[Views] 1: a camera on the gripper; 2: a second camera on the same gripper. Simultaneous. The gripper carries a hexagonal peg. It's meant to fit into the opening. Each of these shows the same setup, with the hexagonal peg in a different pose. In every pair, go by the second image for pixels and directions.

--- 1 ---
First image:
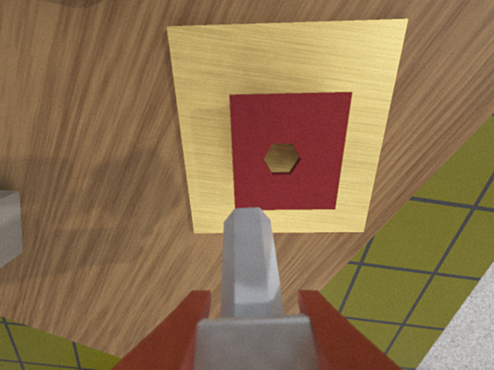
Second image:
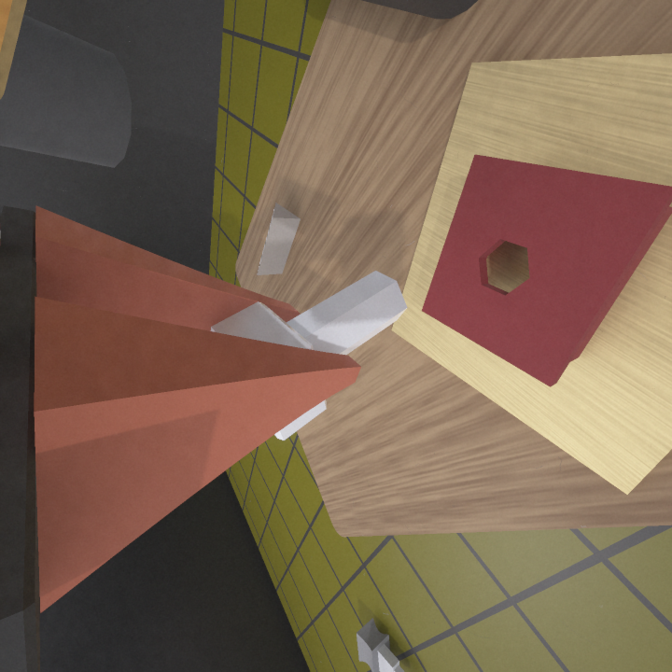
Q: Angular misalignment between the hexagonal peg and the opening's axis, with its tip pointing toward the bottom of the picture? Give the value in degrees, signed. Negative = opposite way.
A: -21
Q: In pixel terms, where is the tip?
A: (386, 295)
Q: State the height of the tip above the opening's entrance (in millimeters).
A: 31

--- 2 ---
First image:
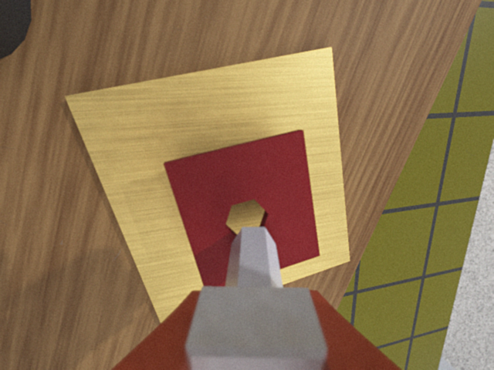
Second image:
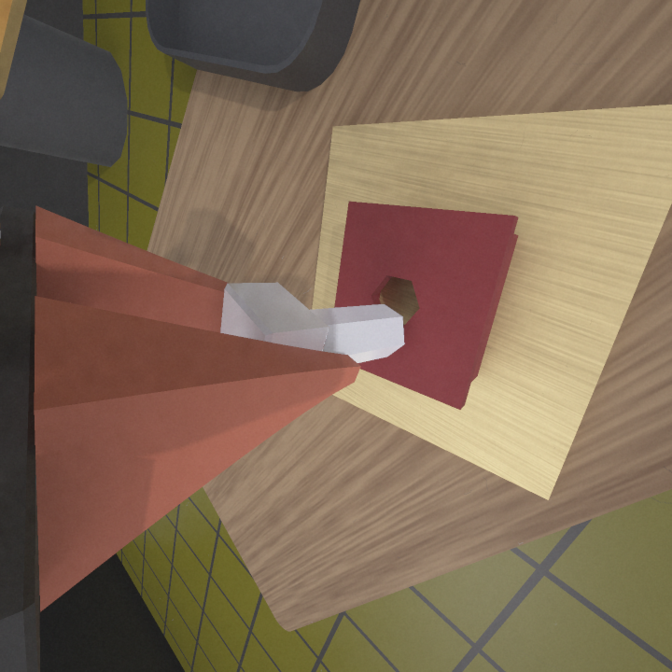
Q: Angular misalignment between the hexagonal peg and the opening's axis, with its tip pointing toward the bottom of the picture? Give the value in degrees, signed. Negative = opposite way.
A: 6
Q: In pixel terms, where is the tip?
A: (385, 330)
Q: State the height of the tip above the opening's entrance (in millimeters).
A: 2
